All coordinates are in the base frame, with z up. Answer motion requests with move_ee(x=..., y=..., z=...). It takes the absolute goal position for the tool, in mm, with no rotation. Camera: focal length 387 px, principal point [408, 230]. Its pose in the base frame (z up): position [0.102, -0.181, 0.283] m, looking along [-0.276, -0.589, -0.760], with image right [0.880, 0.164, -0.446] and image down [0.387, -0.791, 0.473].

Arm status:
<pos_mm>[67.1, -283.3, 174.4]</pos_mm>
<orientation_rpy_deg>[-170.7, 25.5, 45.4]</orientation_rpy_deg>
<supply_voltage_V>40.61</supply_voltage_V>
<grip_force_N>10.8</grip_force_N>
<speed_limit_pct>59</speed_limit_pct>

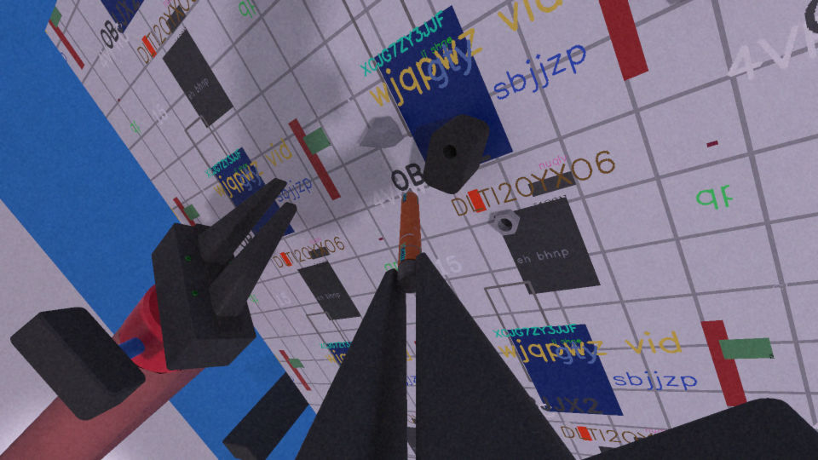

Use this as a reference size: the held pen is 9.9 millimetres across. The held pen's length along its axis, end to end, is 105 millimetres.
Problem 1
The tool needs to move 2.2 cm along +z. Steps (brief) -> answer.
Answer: Now at [67.1, -283.3, 174.4]
Move by [0.0, 0.0, 22.0]
x: 67.1 + 0.0 = 67.1
y: -283.3 + 0.0 = -283.3
z: 174.4 + 22.0 = 196.4
So: move_ee(x=67.1, y=-283.3, z=196.4)
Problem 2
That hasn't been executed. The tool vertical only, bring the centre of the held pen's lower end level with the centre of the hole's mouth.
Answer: move_ee(x=67.1, y=-283.3, z=109.8)
